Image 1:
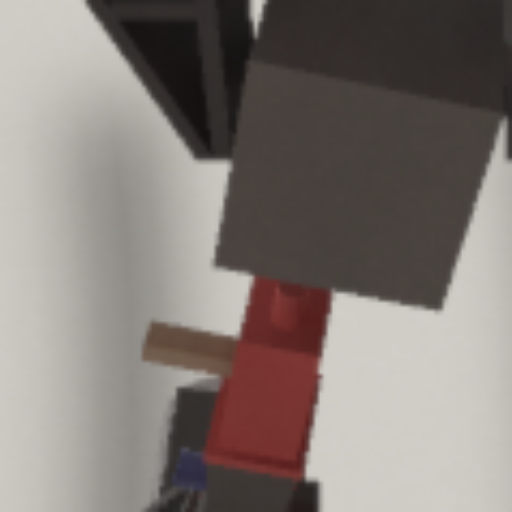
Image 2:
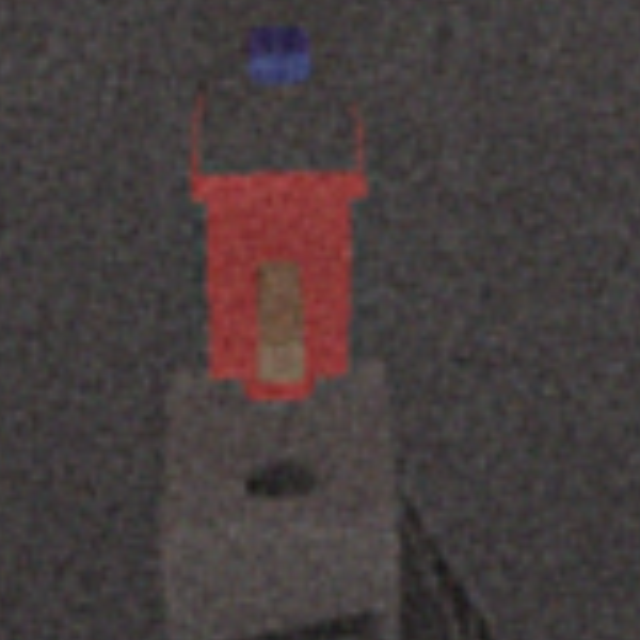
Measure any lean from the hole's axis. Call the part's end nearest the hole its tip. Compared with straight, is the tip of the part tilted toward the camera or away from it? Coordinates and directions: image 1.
The tip is tilted 2° toward the camera.
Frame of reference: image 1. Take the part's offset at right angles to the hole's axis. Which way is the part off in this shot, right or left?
It's off to the right.
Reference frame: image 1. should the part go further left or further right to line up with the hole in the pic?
further left
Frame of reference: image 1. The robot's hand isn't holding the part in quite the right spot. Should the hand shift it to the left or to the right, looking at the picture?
It should shift it to the left.
